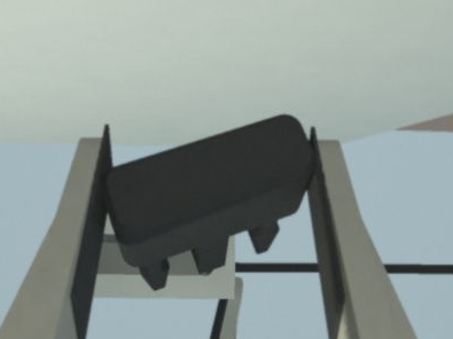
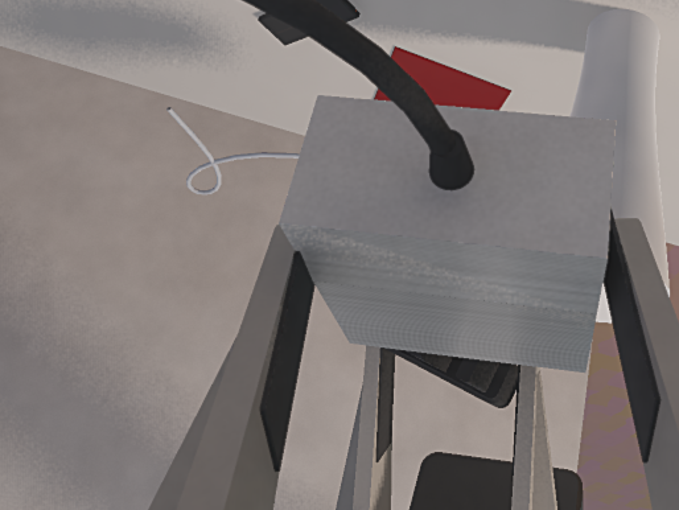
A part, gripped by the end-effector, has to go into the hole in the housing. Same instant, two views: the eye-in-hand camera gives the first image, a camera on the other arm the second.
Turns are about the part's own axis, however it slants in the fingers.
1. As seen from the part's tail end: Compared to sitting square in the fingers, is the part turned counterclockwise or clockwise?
Counterclockwise
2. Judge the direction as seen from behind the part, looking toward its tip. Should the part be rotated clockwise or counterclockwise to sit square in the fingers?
Clockwise
